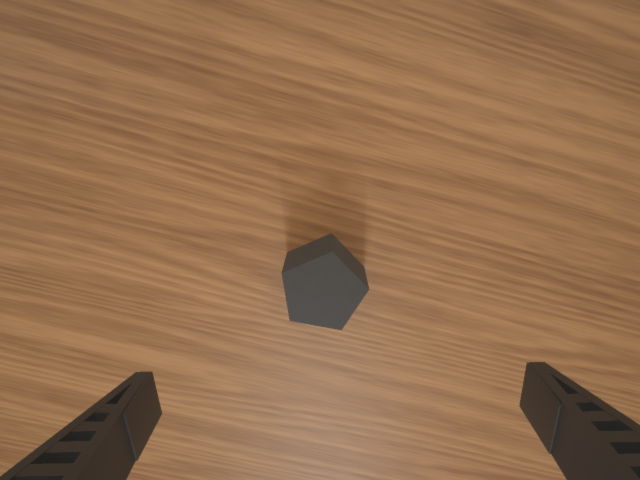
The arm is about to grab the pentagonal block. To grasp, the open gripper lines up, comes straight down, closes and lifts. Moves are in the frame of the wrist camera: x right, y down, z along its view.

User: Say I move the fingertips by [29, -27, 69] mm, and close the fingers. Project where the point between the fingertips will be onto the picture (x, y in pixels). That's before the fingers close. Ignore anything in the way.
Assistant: [391, 275]

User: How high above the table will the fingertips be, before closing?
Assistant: 13 mm

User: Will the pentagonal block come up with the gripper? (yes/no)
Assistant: yes
